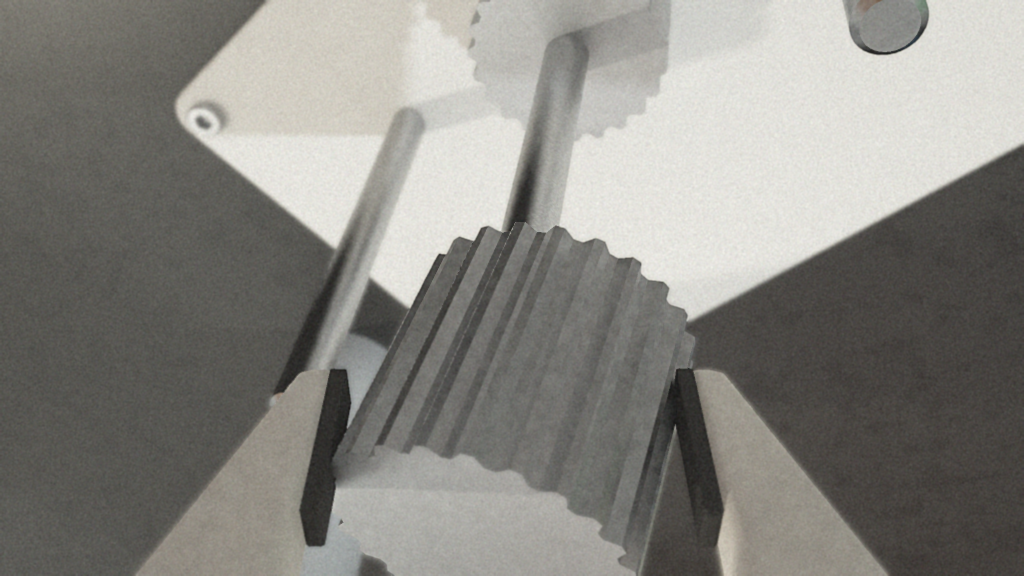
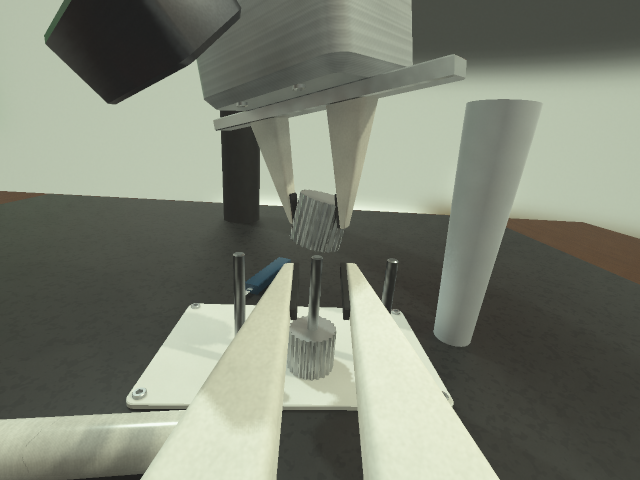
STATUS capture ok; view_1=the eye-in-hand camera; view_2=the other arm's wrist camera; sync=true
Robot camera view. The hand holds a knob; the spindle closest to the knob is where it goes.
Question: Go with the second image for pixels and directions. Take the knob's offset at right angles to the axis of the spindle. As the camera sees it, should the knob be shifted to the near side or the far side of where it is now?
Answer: the near side

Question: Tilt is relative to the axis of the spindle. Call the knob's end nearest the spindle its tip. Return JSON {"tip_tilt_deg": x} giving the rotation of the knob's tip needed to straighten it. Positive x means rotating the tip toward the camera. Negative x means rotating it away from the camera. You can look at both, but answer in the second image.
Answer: {"tip_tilt_deg": 1.8}

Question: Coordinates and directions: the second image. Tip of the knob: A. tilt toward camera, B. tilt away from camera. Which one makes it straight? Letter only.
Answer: A

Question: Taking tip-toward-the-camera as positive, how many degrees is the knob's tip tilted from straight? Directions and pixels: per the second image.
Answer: -1.8 degrees

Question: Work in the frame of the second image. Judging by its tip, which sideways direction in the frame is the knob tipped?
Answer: Left

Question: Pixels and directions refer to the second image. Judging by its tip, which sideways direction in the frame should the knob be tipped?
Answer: Right

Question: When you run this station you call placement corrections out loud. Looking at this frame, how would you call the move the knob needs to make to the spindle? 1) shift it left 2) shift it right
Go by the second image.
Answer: 2
